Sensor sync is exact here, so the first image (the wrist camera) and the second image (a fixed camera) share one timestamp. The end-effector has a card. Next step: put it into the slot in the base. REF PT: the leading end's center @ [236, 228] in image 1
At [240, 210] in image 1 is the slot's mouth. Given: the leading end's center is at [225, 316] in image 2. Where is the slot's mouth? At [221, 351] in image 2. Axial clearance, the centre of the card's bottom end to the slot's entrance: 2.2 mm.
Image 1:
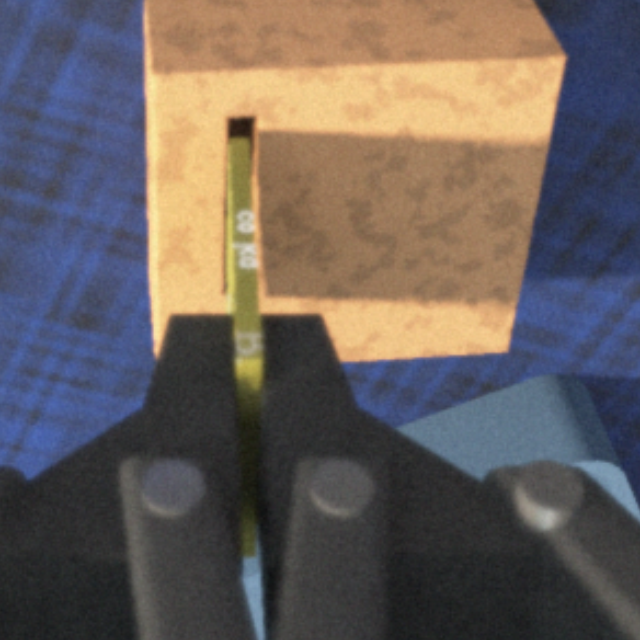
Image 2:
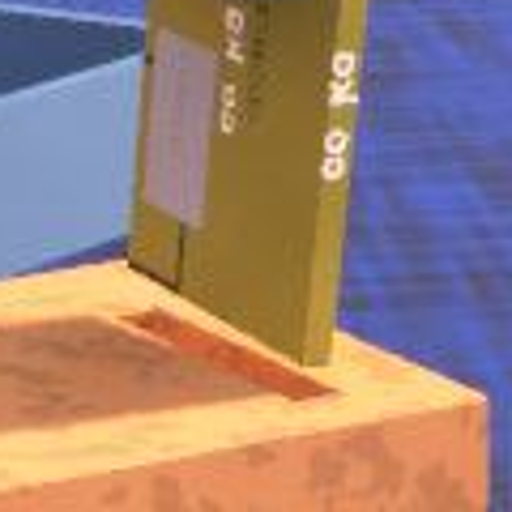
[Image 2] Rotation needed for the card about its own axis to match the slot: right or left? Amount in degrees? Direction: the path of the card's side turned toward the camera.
0°
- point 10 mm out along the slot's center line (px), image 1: [252, 275]

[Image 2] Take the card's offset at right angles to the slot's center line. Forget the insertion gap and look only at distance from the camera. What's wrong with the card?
Too far from the camera.

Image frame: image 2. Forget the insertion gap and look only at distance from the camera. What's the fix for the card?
Move it toward the camera.
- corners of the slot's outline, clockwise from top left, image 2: [113, 313], [153, 306], [337, 392], [295, 400]
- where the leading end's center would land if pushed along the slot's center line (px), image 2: [225, 347]
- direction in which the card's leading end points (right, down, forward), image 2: [-0.07, 0.90, 0.43]
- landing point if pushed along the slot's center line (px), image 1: [234, 215]
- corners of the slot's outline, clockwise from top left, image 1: [229, 119], [259, 117], [251, 292], [224, 294]

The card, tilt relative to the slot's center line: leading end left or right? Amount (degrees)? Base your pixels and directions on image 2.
6° left
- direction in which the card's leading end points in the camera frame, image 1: [0.00, -0.48, 0.88]
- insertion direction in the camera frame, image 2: [0.03, 0.91, 0.42]

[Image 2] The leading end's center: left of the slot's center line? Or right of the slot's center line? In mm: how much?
0.3 mm right
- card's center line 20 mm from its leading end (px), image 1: [242, 363]
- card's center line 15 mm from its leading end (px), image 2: [245, 94]

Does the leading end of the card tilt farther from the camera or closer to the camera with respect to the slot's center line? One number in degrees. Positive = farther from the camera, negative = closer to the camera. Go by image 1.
+4

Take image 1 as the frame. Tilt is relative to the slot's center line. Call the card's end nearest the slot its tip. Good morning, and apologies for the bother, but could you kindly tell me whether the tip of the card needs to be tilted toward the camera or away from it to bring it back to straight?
Toward
